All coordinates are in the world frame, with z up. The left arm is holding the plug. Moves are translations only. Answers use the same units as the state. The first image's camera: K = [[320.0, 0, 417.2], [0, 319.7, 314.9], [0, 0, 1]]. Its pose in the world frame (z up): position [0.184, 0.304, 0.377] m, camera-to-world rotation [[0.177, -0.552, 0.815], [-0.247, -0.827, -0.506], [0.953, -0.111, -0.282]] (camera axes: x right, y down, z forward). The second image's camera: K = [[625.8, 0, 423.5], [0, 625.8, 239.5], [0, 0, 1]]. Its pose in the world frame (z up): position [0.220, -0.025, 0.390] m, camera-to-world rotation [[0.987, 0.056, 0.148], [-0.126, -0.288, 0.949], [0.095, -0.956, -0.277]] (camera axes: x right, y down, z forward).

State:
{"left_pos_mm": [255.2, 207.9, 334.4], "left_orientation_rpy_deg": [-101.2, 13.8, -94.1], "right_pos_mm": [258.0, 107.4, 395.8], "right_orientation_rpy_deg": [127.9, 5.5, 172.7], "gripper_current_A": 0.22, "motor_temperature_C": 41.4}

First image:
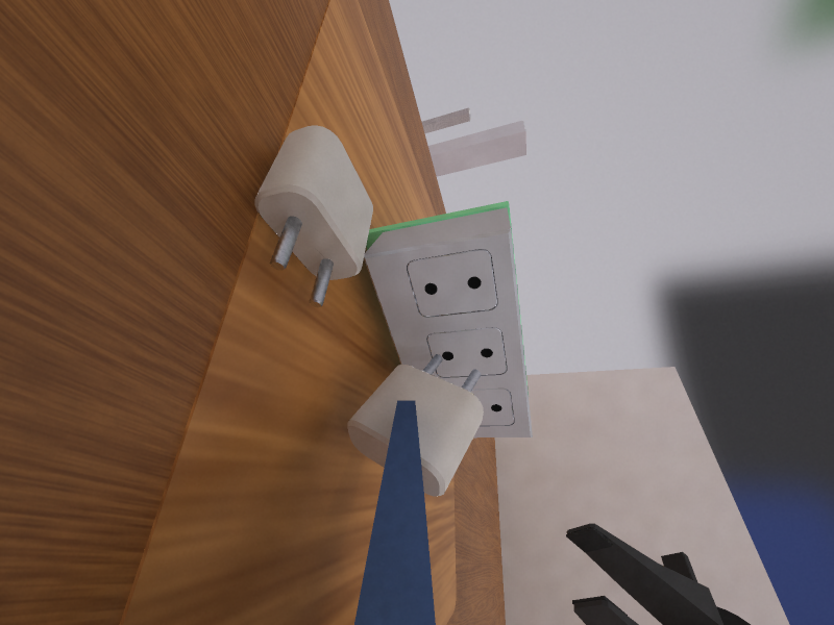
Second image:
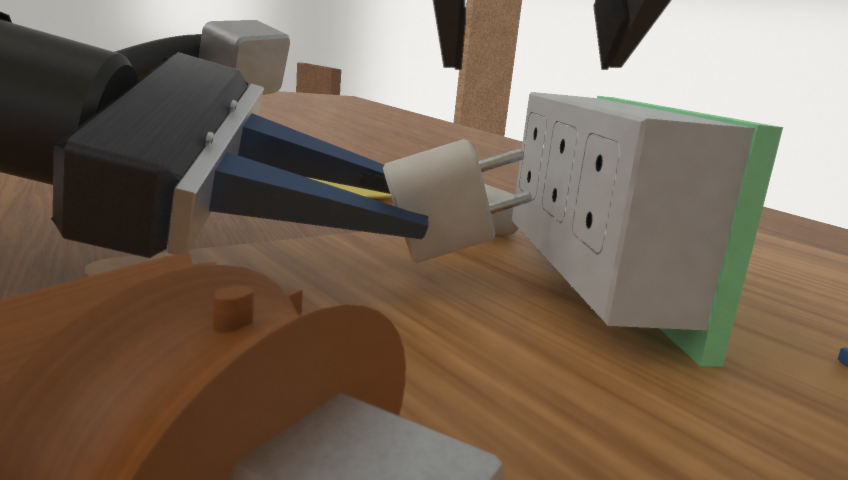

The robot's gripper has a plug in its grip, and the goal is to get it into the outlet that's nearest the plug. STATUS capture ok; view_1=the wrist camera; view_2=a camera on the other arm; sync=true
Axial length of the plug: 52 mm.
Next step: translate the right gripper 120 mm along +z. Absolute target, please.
[258.0, 107.4, 515.8]

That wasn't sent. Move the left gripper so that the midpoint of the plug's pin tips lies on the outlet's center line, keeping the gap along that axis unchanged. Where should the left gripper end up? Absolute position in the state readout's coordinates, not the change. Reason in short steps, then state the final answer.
Now at [255.2, 207.9, 334.4]
Move by [-0.1, -3.4, 3.2]
x: 255.2 - 0.1 = 255.1
y: 207.9 - 3.4 = 204.5
z: 334.4 + 3.2 = 337.6
Answer: [255.1, 204.5, 337.6]

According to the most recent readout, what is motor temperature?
41.4 C
